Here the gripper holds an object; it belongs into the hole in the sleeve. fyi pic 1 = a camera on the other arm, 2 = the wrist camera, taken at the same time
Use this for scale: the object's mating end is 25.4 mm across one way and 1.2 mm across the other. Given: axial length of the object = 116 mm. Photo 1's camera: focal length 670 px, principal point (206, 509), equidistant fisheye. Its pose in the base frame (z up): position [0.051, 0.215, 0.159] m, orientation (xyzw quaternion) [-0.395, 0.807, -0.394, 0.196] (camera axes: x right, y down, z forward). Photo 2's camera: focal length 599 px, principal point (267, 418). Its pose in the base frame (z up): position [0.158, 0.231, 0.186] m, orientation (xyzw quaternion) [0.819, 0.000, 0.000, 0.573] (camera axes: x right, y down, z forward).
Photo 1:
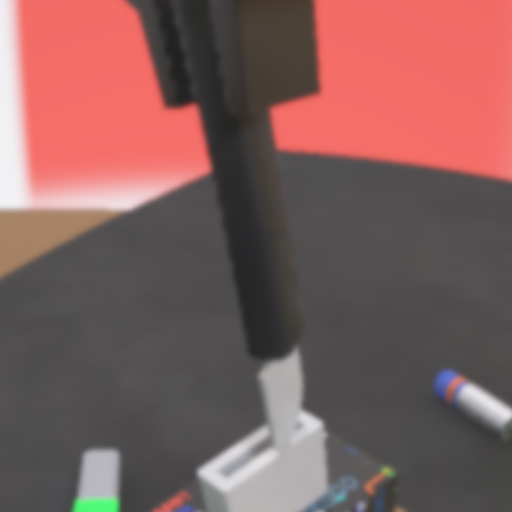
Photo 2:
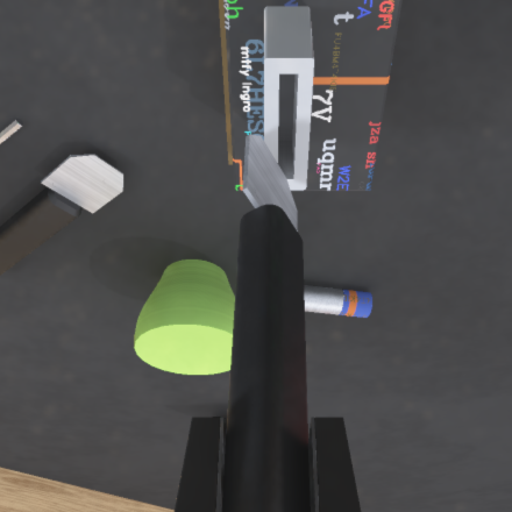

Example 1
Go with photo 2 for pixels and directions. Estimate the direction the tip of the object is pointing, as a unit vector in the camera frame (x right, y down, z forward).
[0.02, -0.82, 0.57]

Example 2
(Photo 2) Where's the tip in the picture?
(273, 158)

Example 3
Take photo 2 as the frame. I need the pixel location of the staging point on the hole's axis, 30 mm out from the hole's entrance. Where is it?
(289, 205)

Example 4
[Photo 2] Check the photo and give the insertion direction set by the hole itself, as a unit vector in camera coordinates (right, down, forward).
[0.00, -0.84, 0.54]

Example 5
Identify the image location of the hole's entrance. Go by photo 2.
(287, 130)

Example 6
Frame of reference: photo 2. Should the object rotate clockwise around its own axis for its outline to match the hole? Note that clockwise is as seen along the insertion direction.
yes

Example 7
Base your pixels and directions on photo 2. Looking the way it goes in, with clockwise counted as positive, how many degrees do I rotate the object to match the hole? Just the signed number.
+30

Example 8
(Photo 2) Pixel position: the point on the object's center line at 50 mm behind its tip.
(271, 286)

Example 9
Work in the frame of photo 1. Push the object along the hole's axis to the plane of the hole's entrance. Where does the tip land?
(291, 438)

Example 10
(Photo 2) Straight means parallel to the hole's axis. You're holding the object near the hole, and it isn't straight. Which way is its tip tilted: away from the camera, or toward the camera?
away

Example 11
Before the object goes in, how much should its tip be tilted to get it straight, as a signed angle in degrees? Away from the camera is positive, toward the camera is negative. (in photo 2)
-2°

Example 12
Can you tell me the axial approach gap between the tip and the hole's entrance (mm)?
0.4 mm

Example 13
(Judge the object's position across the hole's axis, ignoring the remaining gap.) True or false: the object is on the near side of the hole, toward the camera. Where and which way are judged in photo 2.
False

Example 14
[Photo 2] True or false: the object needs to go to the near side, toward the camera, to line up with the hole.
True

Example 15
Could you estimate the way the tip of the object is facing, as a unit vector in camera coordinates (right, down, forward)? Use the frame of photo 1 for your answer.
[0.20, 0.66, 0.72]

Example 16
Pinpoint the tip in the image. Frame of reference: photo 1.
(291, 437)

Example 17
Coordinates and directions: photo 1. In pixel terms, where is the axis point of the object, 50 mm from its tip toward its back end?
(265, 275)

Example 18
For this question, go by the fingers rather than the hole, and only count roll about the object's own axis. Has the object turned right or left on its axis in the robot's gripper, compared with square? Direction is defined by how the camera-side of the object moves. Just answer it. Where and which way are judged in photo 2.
left

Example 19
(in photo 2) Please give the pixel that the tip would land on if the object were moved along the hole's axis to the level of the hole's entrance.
(273, 157)

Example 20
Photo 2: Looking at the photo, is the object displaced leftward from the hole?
Yes

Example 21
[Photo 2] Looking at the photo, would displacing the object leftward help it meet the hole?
No

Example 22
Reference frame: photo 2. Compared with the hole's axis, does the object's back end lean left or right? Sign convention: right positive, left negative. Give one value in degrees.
-1

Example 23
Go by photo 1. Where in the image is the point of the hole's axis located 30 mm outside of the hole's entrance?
(246, 354)

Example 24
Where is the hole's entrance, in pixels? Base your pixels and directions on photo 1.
(261, 447)

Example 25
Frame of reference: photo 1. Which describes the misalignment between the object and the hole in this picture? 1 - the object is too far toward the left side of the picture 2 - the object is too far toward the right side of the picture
2

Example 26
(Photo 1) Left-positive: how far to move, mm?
8.3 mm

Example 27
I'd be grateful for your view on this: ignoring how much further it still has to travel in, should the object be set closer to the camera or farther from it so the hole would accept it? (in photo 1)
closer

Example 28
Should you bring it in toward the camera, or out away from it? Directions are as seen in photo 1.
In toward the camera
